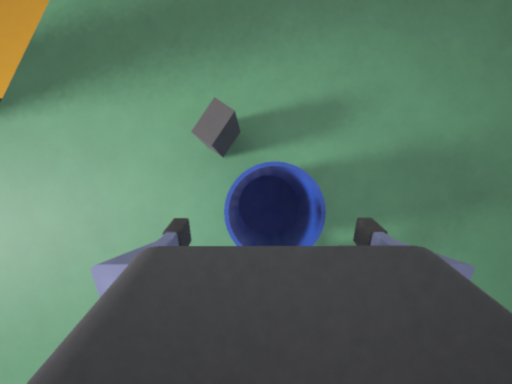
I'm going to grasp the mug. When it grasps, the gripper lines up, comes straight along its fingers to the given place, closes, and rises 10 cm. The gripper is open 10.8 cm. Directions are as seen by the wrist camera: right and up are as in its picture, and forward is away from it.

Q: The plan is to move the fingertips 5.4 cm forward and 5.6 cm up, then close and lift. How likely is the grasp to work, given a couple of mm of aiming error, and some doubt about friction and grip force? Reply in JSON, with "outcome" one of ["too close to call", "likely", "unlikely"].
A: {"outcome": "unlikely"}

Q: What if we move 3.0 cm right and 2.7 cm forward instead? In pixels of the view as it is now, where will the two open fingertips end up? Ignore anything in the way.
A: (239, 223) and (377, 223)

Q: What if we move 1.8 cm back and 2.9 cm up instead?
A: (180, 184) and (369, 184)

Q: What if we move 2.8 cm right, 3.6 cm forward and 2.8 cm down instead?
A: (237, 255) and (367, 255)

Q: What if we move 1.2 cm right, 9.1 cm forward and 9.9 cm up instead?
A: (227, 123) and (326, 123)

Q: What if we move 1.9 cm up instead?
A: (190, 201) and (354, 200)

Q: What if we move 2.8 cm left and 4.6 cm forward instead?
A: (174, 220) and (297, 220)

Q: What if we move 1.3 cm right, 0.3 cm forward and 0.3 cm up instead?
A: (211, 224) and (371, 224)
